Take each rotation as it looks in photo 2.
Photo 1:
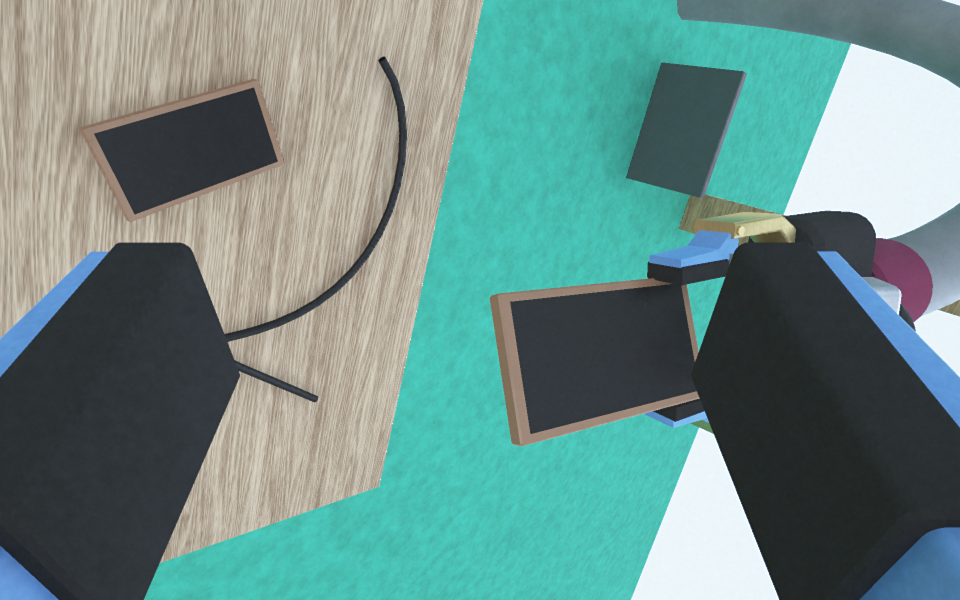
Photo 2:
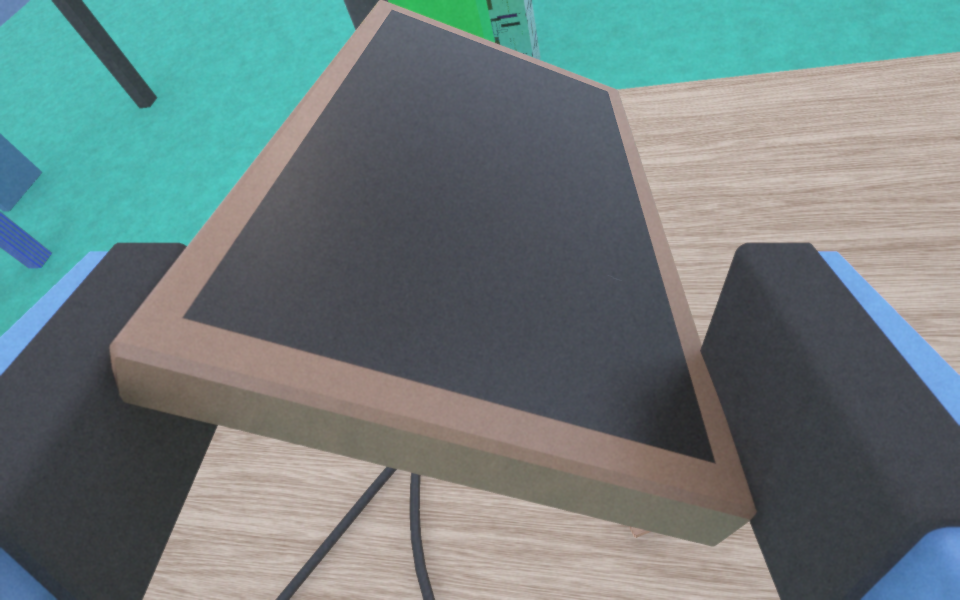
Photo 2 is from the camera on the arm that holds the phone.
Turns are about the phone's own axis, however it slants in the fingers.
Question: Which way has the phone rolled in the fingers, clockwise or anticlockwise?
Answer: clockwise
